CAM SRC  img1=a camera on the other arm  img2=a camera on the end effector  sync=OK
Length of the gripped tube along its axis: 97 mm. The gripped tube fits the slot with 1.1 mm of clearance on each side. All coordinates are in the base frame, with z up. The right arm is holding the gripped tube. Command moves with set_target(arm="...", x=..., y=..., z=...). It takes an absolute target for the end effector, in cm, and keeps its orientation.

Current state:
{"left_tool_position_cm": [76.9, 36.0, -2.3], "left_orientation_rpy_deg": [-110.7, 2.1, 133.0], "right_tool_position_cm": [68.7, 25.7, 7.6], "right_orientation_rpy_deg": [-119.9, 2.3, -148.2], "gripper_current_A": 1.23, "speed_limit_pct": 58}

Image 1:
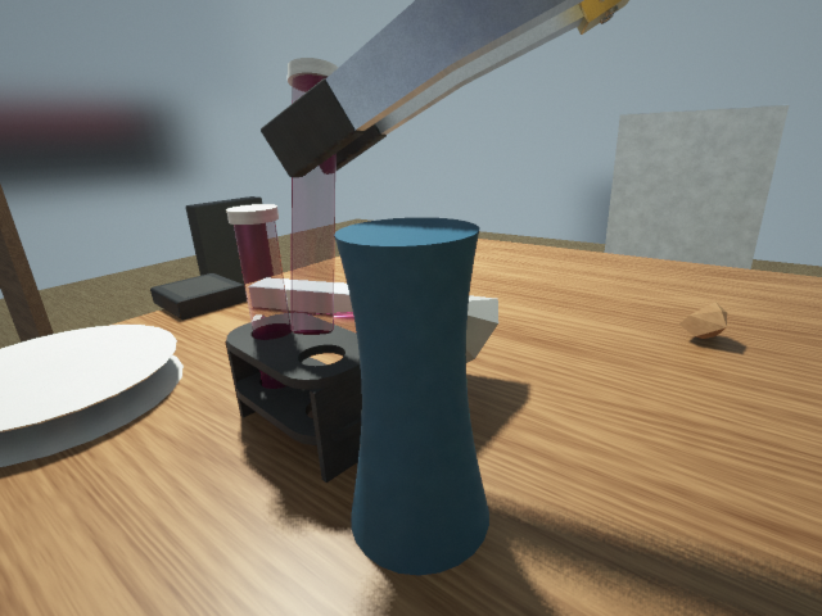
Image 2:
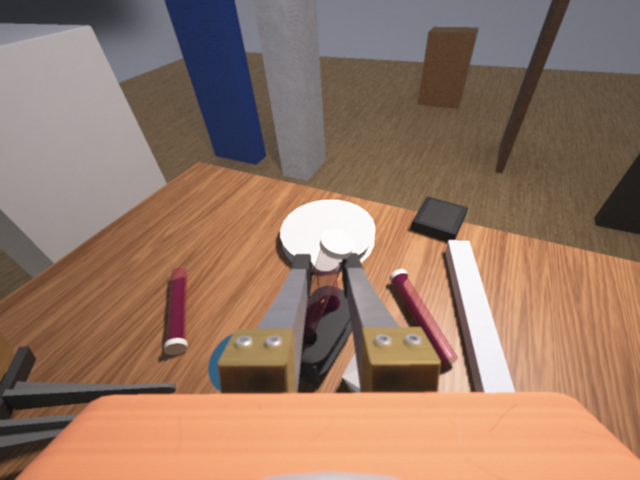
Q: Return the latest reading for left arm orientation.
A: [-110.7, 2.1, 133.0]
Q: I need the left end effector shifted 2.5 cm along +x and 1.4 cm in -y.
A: set_target(arm="left", x=79.4, y=34.6, z=-2.3)
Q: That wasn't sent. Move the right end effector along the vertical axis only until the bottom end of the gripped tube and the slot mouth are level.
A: set_target(arm="right", x=68.7, y=25.7, z=6.7)
